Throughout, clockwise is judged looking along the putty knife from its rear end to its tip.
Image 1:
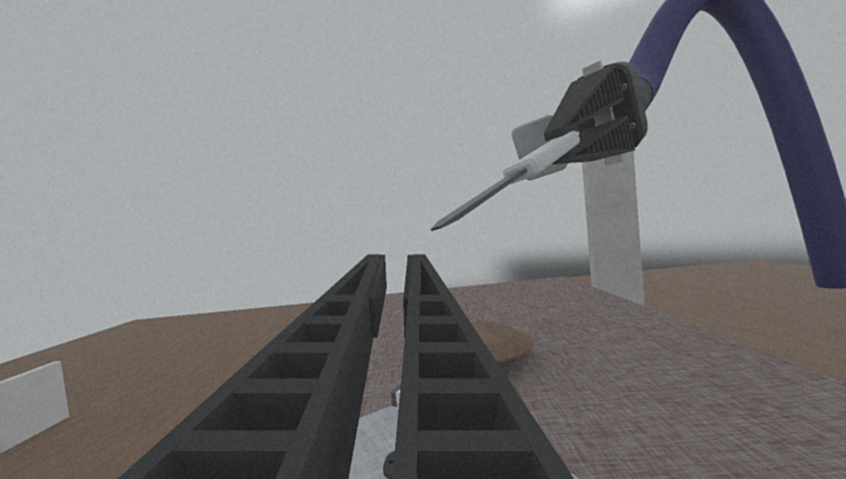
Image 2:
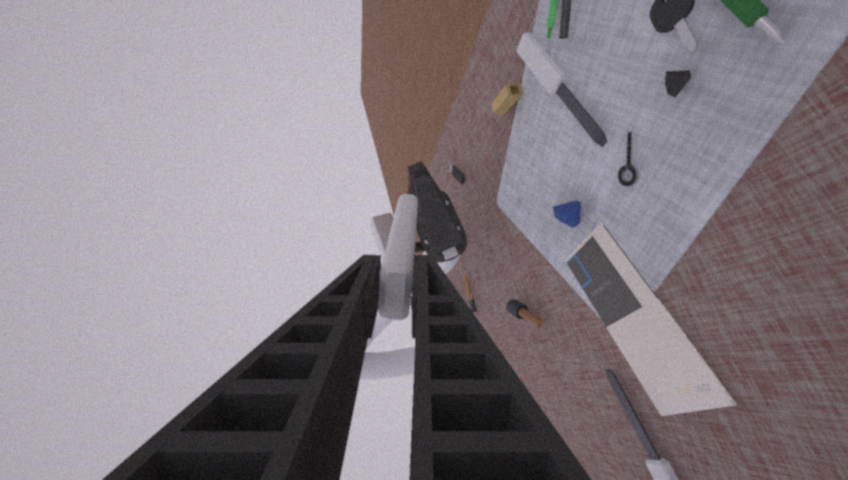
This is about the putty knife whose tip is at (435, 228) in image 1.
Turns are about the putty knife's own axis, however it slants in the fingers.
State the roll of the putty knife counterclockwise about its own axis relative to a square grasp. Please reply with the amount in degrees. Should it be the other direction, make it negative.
-5.6

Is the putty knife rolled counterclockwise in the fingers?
No
